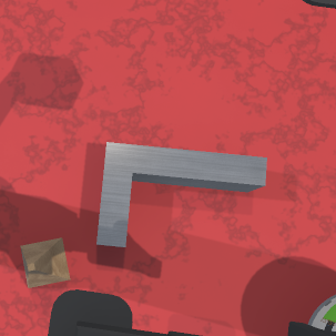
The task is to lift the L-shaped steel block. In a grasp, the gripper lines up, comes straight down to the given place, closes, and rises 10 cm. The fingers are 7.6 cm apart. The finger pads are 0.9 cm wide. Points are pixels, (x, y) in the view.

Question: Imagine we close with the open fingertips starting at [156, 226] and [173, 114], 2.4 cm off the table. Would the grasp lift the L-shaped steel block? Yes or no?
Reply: Yes
